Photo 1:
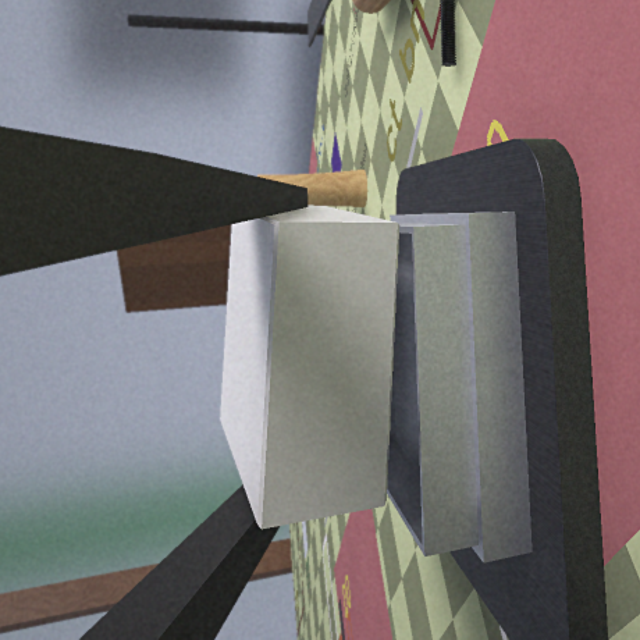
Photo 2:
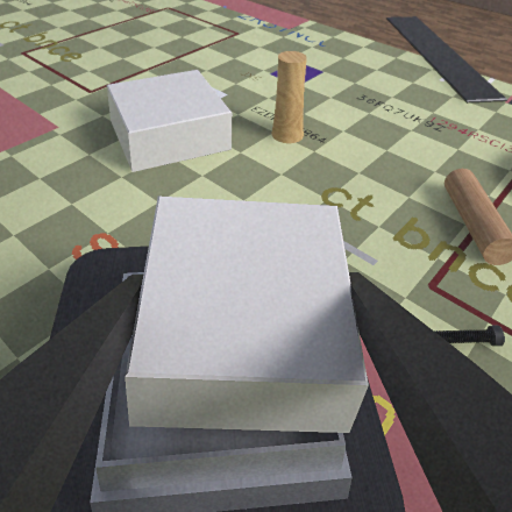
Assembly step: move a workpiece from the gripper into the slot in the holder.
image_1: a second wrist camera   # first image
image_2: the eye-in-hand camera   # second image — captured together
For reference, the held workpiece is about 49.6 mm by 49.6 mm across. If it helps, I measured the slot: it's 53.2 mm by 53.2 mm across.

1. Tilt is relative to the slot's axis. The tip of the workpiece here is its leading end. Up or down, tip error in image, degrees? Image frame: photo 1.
Down 2°
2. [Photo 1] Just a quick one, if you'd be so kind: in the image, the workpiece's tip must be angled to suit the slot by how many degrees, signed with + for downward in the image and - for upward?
-2°
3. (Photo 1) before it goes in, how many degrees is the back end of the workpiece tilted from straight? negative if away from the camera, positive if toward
+8°
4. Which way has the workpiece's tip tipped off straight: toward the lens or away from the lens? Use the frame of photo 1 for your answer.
Away from the lens, by 8°.
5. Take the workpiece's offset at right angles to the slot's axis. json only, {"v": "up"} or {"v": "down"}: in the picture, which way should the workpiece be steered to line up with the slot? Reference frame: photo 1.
{"v": "down"}
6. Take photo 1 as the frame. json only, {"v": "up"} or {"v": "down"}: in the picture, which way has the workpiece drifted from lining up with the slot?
{"v": "up"}
